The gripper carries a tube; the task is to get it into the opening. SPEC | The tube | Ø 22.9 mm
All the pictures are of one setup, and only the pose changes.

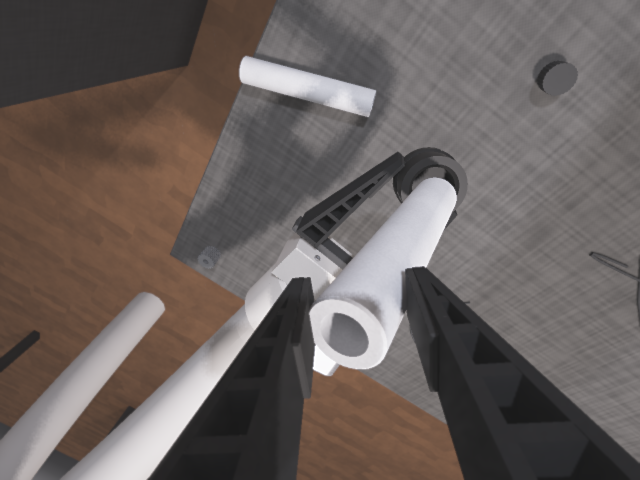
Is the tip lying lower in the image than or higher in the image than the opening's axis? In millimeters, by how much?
Lower, 2.1 mm
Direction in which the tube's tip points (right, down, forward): [0.46, -0.39, 0.79]

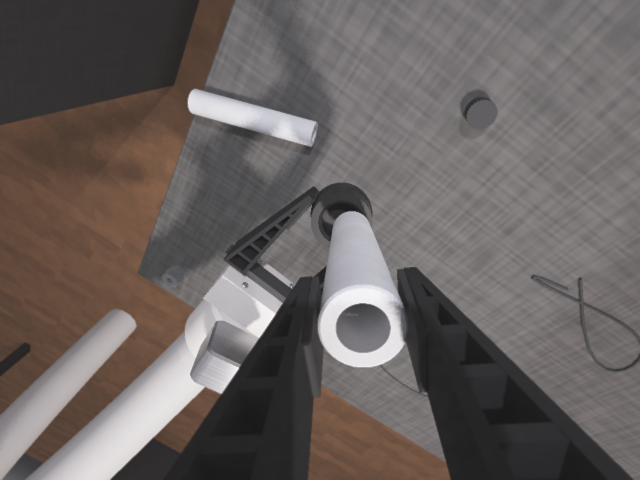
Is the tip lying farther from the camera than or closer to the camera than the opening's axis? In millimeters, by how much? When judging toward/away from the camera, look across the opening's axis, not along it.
Farther, 3.4 mm
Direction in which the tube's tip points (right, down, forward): [0.07, -0.23, 0.97]

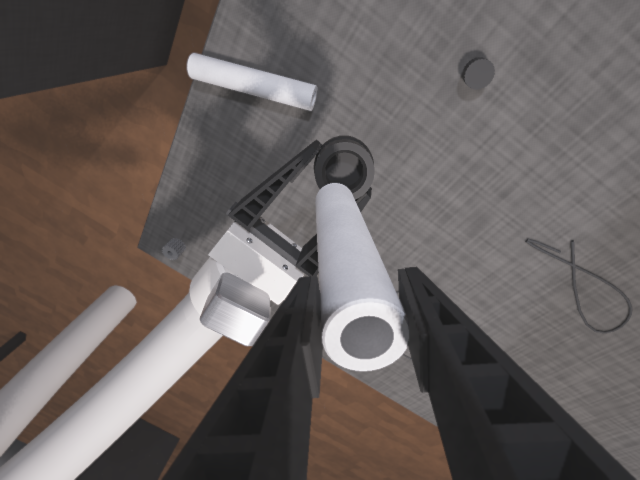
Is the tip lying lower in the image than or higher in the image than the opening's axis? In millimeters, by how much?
Lower, 12.9 mm
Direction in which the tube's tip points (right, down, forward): [-0.03, -0.39, 0.92]

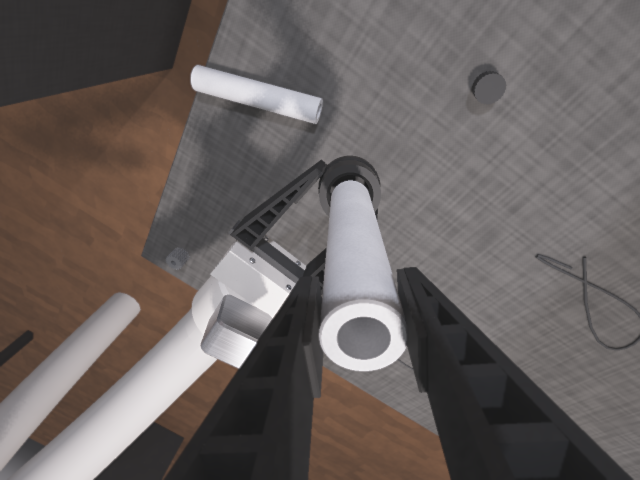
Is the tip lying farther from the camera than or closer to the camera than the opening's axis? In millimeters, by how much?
0.0 mm
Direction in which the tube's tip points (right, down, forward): [0.06, -0.40, 0.92]

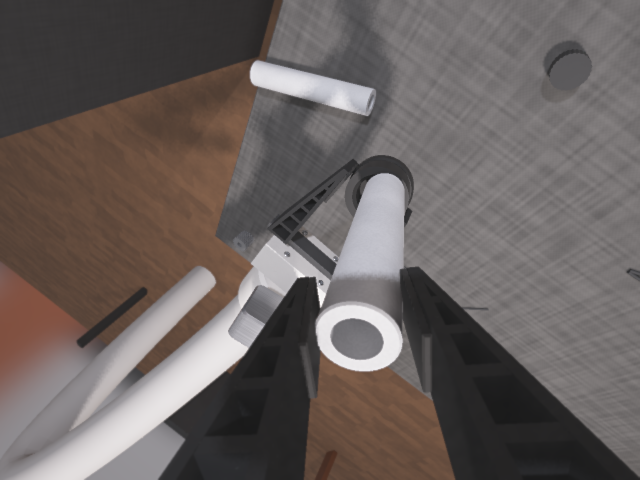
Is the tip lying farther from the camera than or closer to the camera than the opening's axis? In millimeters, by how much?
Closer, 5.7 mm
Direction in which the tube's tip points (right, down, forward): [0.23, -0.43, 0.87]

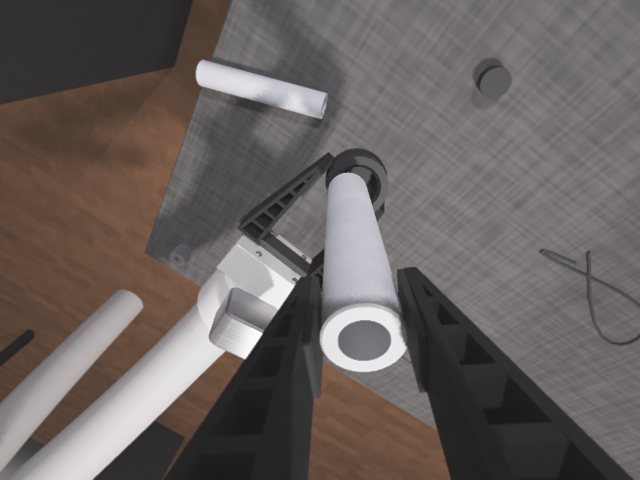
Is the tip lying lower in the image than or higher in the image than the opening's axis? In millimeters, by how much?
Higher, 0.3 mm
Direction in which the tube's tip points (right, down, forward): [0.04, -0.44, 0.90]
